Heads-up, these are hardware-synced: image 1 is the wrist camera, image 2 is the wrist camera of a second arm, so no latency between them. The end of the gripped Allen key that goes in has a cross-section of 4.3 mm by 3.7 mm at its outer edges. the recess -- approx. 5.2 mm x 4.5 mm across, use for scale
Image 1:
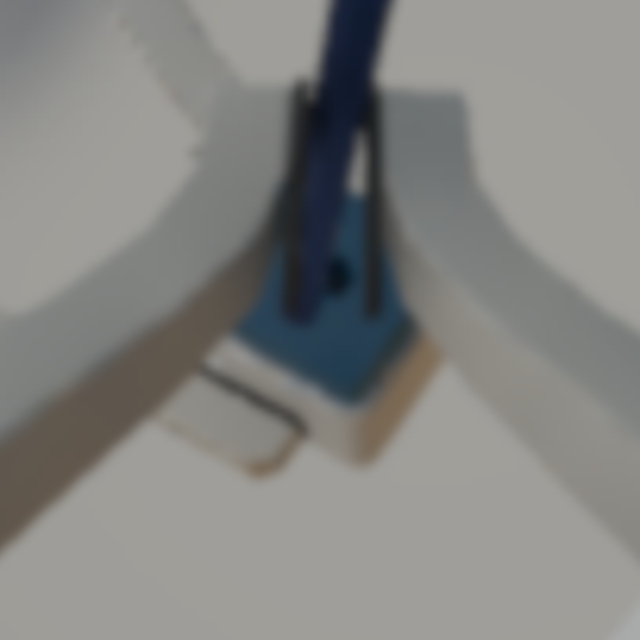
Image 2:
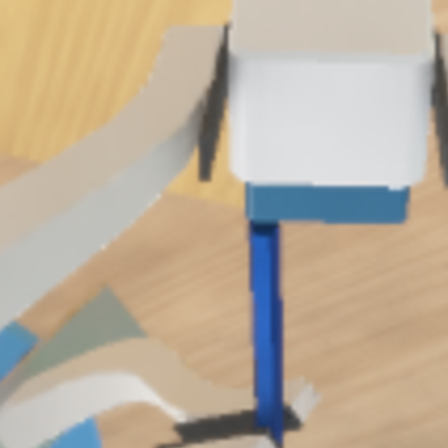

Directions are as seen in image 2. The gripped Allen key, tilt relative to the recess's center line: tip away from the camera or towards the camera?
Towards

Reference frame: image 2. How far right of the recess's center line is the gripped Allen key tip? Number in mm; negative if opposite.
-7.6

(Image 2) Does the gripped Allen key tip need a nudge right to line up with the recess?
Yes

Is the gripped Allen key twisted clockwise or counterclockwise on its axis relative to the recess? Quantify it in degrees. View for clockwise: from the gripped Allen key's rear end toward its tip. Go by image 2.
Hard to tell from this view: probably between 13 degrees clockwise and 24 degrees counterclockwise. A closer look or another angle would help.

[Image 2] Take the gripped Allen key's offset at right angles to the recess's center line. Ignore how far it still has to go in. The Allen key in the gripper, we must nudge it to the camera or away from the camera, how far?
To the camera, 2.4 mm.

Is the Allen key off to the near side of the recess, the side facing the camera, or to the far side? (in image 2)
far
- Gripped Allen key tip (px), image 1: (298, 308)
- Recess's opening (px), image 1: (330, 275)
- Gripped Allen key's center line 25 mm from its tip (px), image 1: (315, 225)
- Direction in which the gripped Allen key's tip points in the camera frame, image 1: [-0.12, 0.30, 0.95]
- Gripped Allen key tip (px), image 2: (264, 223)
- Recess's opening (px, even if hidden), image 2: (327, 173)
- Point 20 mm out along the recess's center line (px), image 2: (324, 294)
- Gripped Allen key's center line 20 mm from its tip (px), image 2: (266, 318)
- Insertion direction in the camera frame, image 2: [0.04, -0.80, -0.60]
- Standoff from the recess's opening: 10.2 mm
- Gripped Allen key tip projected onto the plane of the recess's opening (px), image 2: (263, 159)
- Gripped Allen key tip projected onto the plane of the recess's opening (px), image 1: (305, 345)

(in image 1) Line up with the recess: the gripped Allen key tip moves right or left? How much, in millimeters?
3.6 mm right

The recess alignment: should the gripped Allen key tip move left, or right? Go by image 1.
Right
